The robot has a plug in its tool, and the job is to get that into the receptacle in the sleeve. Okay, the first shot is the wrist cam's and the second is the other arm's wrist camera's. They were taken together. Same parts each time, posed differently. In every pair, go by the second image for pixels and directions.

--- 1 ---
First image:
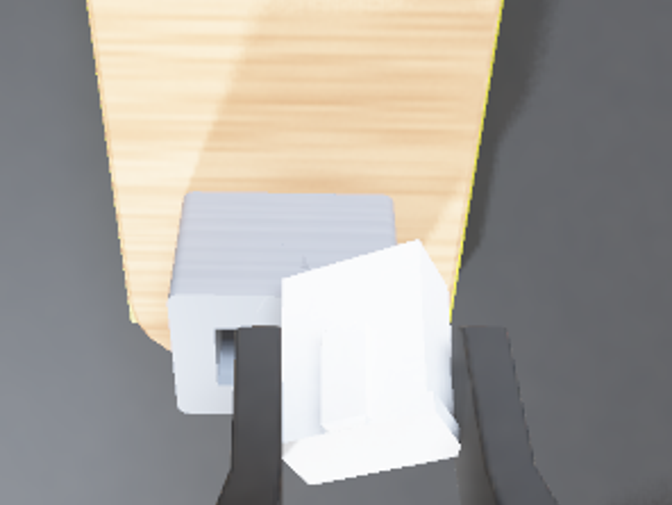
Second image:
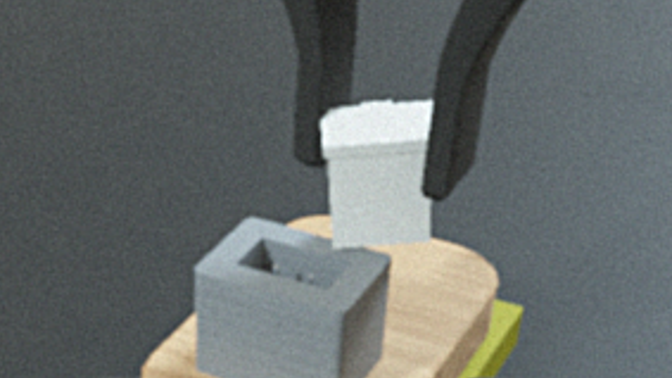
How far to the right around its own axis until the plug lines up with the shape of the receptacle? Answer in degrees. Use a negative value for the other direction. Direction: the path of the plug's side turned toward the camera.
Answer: -26.9

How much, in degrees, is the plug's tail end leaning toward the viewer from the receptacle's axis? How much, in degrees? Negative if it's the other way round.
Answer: 10.9

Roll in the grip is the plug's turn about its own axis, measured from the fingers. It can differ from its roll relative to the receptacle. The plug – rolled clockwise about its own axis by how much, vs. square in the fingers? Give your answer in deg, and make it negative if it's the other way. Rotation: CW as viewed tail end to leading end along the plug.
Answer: -27.2

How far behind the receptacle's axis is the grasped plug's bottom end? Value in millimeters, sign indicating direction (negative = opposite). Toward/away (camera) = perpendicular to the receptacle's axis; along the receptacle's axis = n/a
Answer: 9.1
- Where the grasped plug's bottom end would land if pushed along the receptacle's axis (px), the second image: (378, 237)

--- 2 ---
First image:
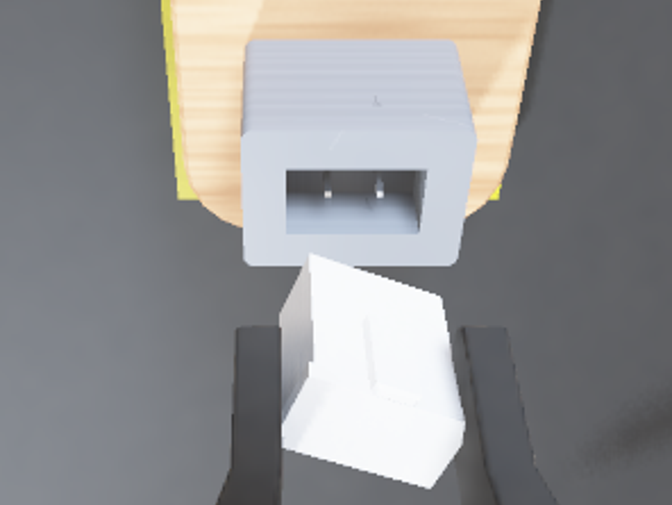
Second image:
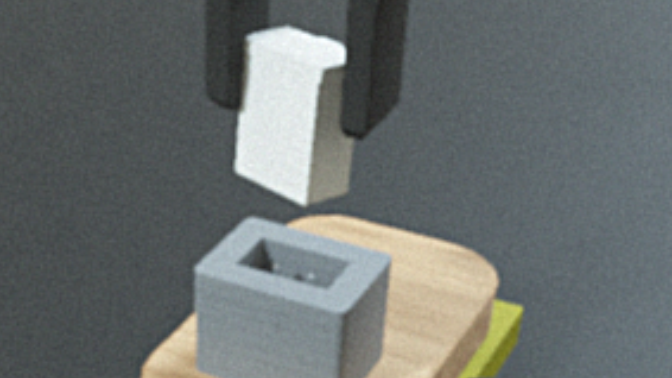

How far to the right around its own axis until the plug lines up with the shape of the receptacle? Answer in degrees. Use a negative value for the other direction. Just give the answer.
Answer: 21.4

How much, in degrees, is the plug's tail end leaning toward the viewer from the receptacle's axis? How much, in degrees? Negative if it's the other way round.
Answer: -6.0

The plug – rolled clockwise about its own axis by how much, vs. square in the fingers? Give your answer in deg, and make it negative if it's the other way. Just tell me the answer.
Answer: 21.4

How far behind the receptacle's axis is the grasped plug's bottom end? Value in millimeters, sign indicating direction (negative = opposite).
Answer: -1.8
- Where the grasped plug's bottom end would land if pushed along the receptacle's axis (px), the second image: (287, 268)

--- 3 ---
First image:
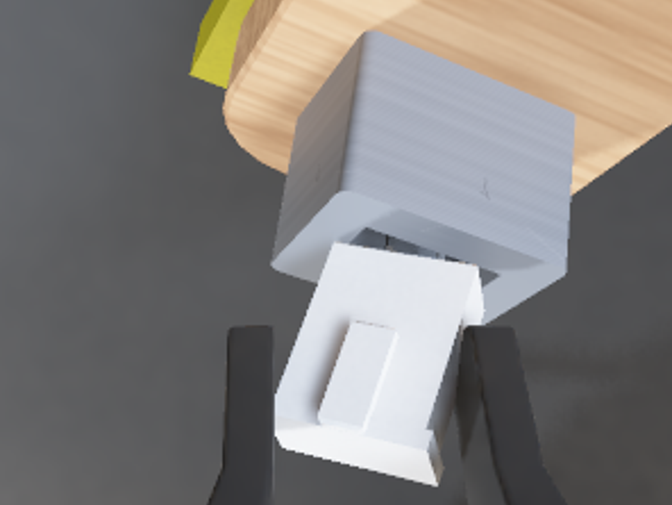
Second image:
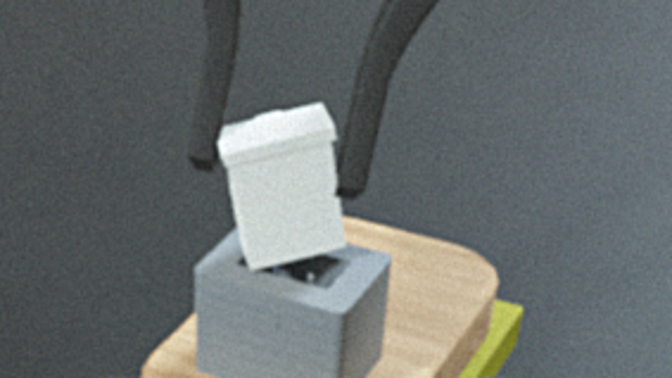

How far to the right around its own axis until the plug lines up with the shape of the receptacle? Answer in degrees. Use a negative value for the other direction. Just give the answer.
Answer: -37.2

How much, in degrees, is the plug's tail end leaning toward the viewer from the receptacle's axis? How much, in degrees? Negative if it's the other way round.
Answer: -0.9

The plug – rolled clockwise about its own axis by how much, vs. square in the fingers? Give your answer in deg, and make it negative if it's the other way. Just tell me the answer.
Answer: -15.2

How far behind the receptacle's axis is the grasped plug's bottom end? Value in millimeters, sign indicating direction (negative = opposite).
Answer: 1.8
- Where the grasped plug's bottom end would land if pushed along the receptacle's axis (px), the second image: (292, 256)

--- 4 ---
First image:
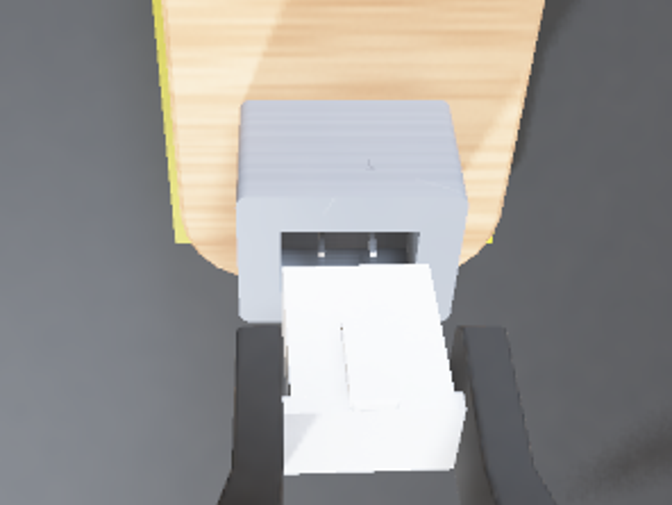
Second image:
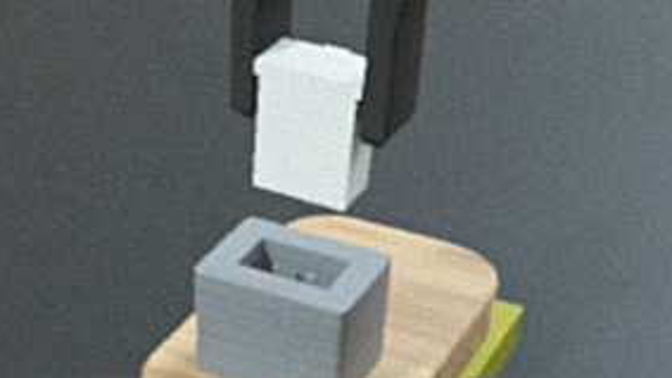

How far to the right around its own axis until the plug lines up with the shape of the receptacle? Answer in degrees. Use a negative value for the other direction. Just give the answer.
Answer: 0.0

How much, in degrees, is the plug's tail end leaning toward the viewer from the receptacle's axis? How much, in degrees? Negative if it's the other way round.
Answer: 1.0

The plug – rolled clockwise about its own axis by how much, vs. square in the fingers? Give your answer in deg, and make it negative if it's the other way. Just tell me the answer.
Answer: 0.0

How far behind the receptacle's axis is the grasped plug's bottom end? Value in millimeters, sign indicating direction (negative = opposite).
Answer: 4.7
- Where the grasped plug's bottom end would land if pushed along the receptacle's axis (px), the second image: (306, 247)

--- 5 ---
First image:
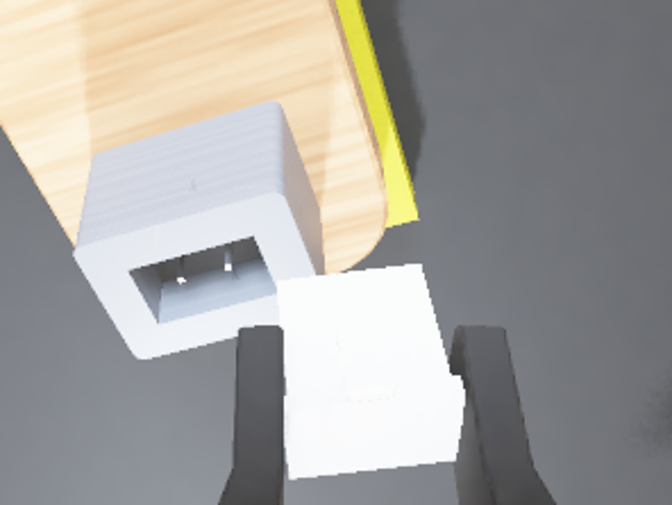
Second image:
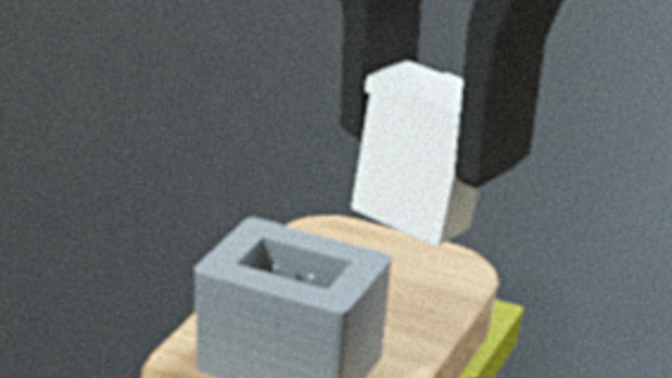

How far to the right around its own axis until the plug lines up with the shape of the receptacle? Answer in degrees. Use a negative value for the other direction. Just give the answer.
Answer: 12.5

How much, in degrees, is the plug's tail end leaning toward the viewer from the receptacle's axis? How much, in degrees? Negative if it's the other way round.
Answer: -1.6

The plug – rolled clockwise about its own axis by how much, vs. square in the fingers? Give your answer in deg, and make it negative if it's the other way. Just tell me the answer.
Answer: -6.0

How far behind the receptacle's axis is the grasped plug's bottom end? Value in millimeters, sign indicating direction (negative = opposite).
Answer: -5.3
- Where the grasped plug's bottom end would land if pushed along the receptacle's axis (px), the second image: (403, 287)

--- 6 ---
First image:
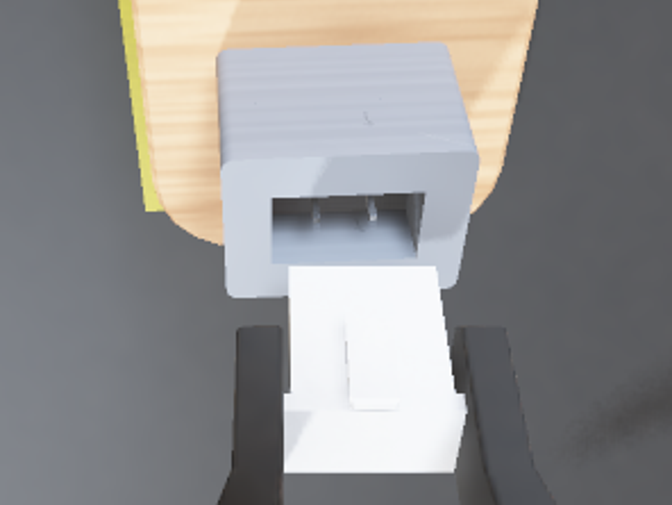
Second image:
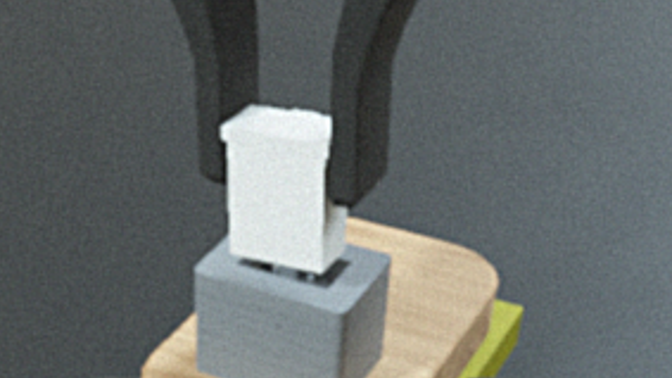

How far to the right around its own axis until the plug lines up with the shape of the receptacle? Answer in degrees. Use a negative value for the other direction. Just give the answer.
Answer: 0.0

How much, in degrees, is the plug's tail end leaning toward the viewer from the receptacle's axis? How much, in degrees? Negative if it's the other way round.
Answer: -4.3

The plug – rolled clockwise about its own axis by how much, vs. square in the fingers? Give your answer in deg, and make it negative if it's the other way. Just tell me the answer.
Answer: 0.0

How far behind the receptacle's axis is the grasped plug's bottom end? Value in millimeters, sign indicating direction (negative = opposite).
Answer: -5.0
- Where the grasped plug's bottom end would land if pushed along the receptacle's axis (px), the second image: (286, 279)
